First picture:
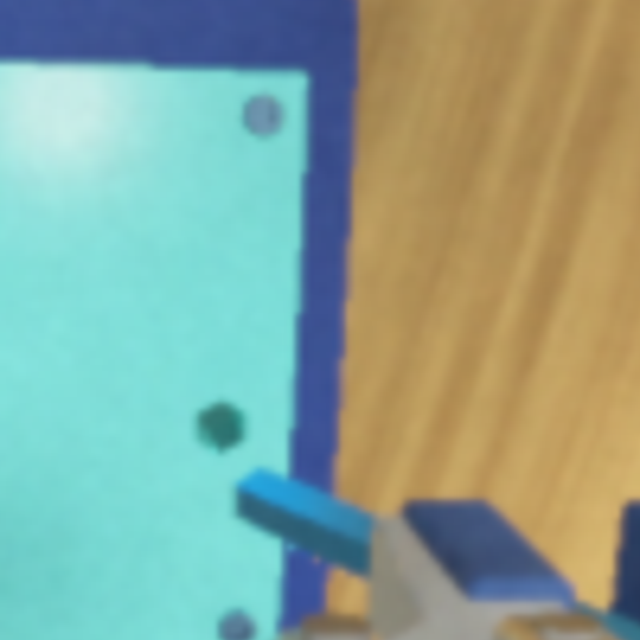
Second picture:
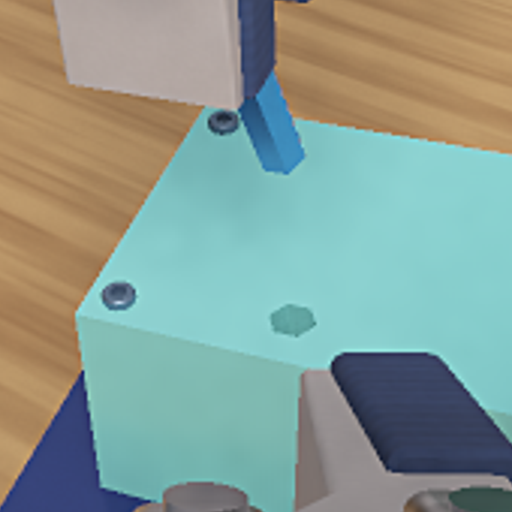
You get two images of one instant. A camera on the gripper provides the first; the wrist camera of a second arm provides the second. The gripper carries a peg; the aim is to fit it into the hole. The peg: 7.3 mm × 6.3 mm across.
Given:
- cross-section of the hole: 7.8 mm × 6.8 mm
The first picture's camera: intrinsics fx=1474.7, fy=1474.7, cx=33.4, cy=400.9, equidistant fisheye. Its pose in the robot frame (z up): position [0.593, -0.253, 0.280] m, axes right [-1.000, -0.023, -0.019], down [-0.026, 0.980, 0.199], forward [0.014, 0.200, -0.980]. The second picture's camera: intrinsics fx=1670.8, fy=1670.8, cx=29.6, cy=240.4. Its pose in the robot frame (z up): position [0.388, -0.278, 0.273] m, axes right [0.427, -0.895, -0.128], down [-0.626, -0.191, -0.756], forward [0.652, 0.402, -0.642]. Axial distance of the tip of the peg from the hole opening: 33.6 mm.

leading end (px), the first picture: (255, 496)
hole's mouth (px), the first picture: (220, 427)
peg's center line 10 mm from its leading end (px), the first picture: (308, 520)
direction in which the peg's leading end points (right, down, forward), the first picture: [-0.43, -0.20, 0.88]
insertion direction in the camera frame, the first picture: [0.02, -0.20, 0.98]
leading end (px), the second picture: (282, 154)
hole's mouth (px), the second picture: (292, 320)
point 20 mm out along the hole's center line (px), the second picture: (288, 224)
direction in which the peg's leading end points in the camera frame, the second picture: [0.31, 0.40, 0.86]
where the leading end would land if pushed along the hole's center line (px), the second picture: (288, 321)
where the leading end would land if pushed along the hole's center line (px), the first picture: (223, 430)

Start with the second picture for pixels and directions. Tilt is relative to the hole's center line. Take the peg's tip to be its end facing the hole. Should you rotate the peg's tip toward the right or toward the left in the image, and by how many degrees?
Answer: Toward the left, 9°

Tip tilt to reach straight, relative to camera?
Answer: 25° toward the camera.
